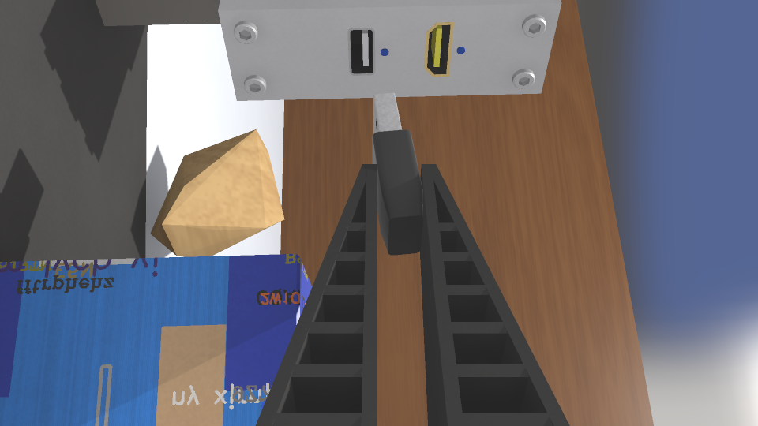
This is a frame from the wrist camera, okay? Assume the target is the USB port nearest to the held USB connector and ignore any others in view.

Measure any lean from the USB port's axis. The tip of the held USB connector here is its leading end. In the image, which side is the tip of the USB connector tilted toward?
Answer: Left

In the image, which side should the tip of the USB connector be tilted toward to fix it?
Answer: Right

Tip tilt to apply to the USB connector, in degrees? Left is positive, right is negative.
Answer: -5°

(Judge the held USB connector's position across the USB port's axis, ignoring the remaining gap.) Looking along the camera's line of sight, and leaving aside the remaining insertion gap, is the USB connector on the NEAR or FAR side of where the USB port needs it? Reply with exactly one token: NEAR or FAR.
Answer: NEAR

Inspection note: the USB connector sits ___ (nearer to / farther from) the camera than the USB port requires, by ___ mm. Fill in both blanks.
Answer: Nearer to, 2.6 mm

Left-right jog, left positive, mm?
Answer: 4.4 mm
